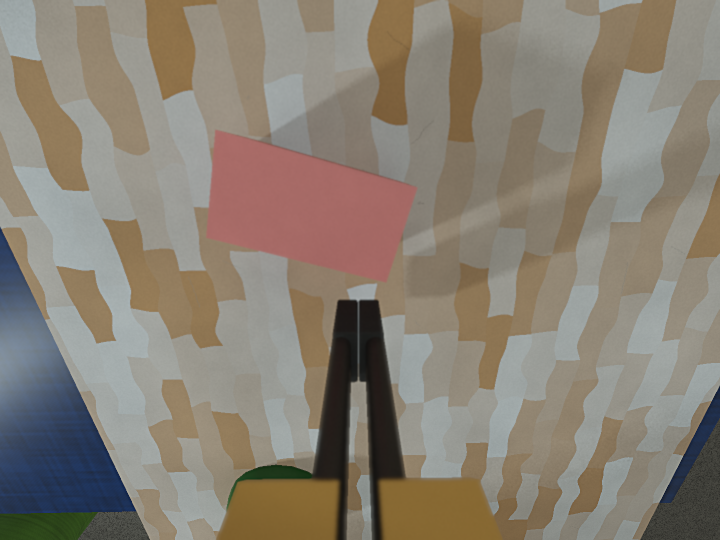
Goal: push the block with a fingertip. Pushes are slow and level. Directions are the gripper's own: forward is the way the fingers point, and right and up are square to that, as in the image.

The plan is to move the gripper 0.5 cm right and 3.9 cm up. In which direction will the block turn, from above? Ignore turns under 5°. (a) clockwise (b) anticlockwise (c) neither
b

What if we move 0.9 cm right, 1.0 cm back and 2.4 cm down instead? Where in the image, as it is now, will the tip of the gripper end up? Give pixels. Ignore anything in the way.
(382, 387)

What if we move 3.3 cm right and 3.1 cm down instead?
(433, 382)
